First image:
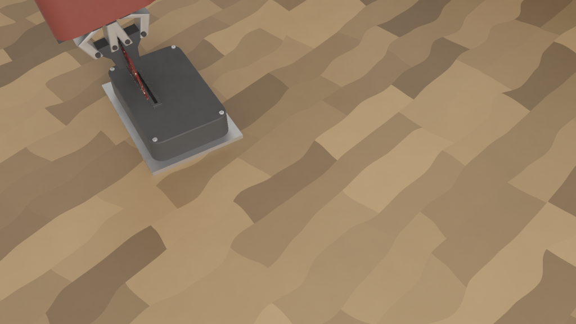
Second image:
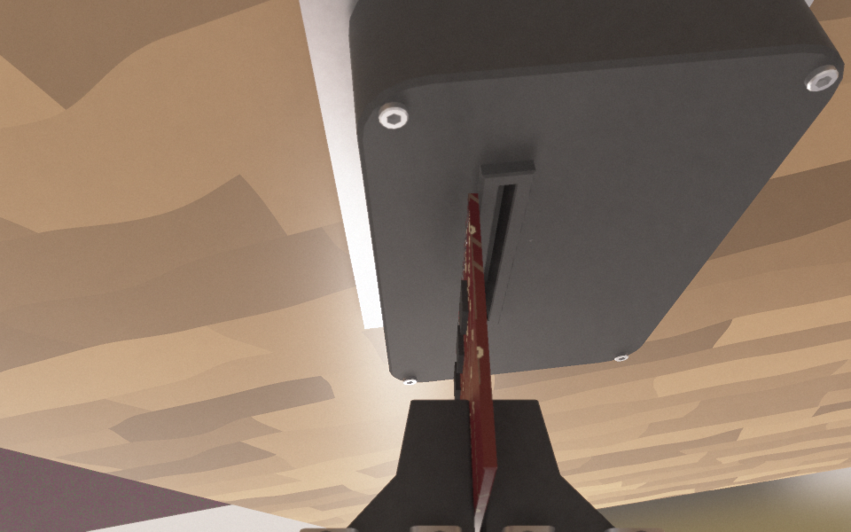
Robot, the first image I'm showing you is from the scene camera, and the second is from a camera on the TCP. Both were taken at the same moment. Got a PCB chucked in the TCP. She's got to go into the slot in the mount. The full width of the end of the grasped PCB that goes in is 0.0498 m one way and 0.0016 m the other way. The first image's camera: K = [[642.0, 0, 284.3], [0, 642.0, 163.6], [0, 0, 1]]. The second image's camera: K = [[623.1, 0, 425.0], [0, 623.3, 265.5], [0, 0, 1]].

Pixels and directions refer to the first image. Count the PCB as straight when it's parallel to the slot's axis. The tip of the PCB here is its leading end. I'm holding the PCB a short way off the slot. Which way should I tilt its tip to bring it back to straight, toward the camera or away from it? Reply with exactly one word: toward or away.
away
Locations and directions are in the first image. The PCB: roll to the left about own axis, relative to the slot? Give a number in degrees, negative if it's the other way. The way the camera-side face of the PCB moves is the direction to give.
0.4
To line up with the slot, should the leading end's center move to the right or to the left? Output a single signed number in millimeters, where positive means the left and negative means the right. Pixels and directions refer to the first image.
-5.8
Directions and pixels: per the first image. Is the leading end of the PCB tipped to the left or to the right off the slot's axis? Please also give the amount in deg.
Right, 7.9 deg
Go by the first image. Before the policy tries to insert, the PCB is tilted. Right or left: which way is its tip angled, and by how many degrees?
Right, 7.9 degrees
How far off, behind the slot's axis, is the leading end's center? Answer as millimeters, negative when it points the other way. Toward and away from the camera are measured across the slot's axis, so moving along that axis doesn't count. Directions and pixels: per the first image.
-1.1
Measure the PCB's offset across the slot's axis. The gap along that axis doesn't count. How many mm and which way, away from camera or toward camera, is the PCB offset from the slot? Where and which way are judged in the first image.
1.1 mm toward the camera.
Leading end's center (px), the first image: (138, 86)
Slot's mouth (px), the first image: (145, 86)
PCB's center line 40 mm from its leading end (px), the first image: (122, 50)
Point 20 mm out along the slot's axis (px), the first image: (141, 69)
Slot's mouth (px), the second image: (492, 265)
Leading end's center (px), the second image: (465, 282)
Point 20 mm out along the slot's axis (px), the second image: (511, 360)
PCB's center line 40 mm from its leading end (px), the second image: (475, 493)
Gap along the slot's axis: 3.1 mm
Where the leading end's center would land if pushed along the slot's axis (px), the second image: (462, 268)
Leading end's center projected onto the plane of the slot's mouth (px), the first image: (139, 88)
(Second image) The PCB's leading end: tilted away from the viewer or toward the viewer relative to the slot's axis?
Away
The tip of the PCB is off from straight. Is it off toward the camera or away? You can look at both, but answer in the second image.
away
